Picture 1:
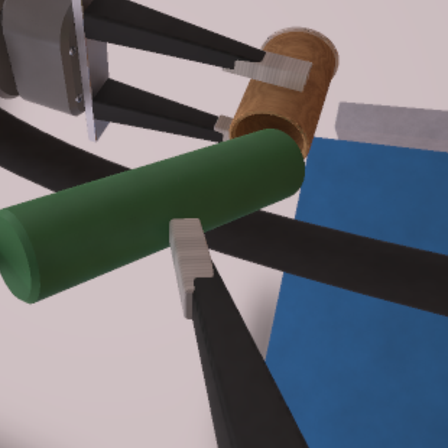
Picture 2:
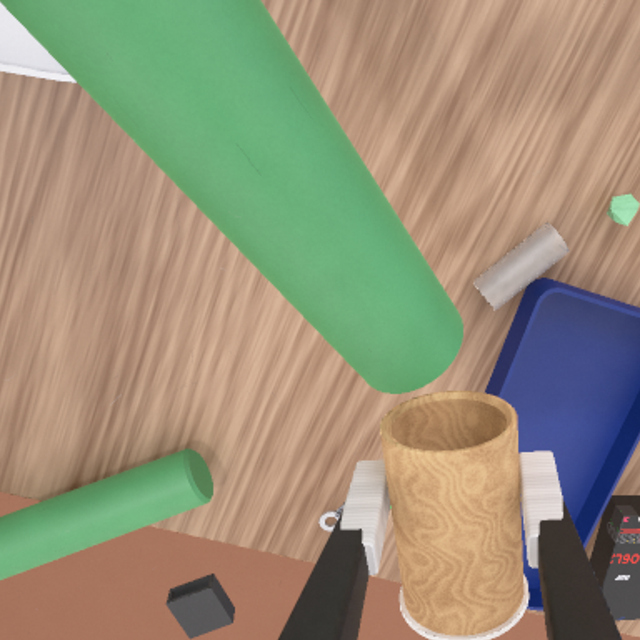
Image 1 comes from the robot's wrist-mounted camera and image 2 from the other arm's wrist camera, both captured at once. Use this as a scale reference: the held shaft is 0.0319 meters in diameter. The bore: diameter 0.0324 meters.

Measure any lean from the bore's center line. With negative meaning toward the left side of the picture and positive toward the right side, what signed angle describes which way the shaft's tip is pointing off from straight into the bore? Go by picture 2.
+21.0°
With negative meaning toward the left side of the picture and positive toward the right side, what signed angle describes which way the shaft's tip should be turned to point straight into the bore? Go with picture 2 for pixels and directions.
-21.0°
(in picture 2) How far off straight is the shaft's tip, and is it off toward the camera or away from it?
30.4°, away from the camera
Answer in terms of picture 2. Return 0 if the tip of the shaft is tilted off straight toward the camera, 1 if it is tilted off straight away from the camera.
1
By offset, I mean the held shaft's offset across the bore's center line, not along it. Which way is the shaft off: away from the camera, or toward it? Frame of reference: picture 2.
away
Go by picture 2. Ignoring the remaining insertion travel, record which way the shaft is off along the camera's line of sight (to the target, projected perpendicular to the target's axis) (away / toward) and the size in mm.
Away, 8.3 mm
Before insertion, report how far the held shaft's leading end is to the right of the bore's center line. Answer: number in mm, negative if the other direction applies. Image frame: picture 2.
-7.8
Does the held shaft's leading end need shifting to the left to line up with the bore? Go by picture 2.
no
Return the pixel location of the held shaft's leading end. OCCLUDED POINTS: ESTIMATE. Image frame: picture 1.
[277, 162]
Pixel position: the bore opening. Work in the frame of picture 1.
[267, 141]
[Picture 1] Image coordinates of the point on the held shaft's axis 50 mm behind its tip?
[195, 192]
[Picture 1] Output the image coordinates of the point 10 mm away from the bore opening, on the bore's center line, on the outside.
[262, 156]
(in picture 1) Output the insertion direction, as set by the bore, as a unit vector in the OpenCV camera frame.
[0.42, -0.73, 0.54]
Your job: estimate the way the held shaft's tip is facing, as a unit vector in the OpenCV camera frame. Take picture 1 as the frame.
[0.82, -0.24, 0.52]
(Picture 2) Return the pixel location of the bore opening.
[448, 418]
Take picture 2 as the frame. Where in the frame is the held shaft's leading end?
[413, 347]
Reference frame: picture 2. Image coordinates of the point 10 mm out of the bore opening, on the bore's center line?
[445, 386]
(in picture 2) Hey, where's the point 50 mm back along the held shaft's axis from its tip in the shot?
[312, 219]
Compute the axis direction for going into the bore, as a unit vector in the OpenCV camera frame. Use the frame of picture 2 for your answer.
[0.07, 0.90, 0.43]
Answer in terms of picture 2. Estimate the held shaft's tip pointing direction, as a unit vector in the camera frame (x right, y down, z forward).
[0.37, 0.49, 0.79]
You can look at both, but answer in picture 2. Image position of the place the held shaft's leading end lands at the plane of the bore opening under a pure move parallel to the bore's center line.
[419, 408]
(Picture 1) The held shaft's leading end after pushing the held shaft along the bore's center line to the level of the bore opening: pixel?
[287, 133]
